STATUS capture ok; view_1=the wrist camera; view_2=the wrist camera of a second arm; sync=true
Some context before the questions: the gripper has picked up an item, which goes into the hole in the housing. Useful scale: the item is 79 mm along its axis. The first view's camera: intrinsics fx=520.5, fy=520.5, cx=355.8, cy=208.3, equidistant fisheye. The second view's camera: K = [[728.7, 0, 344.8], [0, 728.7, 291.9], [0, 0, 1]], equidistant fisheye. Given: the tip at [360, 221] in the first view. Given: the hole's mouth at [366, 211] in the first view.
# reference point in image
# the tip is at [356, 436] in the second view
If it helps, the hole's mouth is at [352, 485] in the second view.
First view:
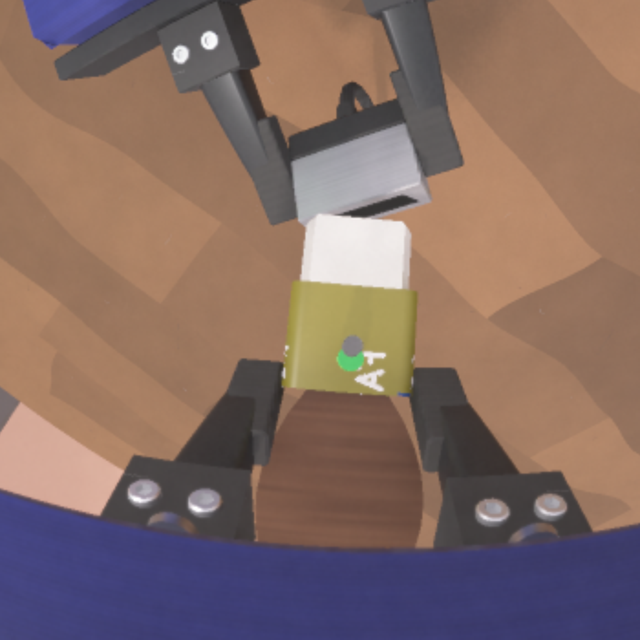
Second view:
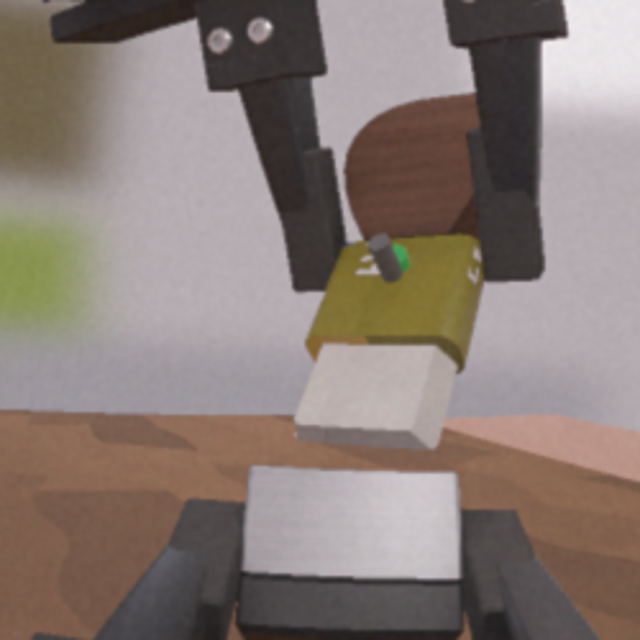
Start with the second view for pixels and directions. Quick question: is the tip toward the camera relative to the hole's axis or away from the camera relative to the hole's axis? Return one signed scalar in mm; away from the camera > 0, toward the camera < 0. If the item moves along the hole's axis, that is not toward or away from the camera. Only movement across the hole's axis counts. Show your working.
The second view: tip at [356, 436], hole at [352, 485]
The first view: tip at [360, 221], hole at [366, 211]
Let g be the gap along the axis, d the offset away from the second view's camera, and s the offset to the right in the second view
s ≈ 0.3 mm
In the second view it looks 7.0 mm out along the axis: 0.92 g - 0.4 d = 7.0
In the first view it looks 1.8 mm out along the axis: 0.91 g + 0.41 d + 0.09 s = 1.8
Solving: g = 4.8 mm, d = -6.4 mm
Answer: -6.4

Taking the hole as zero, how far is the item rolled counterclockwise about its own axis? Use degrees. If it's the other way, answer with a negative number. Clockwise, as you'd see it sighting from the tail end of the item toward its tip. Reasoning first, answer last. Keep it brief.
Across its tip, its midline runs from [291, 432] to [426, 440]
Matched to the hole, that would run from [285, 417] to [428, 455]
So it's rolled about 23° clockwise
Answer: -23

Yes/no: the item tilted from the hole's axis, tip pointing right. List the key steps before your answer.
Tip at [356, 436]
50 mm back along its center line: [430, 204]
If it were straight, that would be at [361, 192]
The difference has a component of 69.5 px right
At about 5.41 px/mm, that's 69.5 / 5.41 = 12.8 mm
Its tail end leans asin(12.8 / 50) = 15° that way, so its tip points left
Answer: No
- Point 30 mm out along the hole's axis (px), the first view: [390, 340]
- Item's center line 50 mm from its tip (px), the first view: [341, 462]
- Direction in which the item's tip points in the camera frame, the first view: [0.08, -0.94, 0.34]
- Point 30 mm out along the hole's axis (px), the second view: [356, 321]
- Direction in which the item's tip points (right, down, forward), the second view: [-0.28, 0.73, -0.62]
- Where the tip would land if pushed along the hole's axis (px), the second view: [355, 466]
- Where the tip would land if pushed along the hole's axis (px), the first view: [356, 201]

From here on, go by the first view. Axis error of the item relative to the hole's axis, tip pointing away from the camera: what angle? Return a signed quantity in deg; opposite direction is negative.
-4

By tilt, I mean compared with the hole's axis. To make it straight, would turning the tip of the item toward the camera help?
No
